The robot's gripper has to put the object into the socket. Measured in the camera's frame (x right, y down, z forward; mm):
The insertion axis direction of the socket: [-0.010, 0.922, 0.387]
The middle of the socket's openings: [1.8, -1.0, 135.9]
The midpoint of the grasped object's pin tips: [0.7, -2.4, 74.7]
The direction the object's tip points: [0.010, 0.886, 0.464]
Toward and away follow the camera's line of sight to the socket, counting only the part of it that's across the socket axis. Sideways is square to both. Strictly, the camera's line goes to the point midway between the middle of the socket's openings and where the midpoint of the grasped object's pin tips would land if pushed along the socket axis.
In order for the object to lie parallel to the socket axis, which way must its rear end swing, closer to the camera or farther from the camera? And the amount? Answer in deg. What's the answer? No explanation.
Farther, 5 degrees
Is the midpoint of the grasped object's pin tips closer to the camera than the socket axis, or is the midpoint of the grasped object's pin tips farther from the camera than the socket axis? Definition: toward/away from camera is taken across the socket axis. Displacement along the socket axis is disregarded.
Closer
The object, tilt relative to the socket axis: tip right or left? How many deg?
Right, 1 degree
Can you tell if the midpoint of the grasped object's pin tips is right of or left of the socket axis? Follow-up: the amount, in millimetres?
0 mm
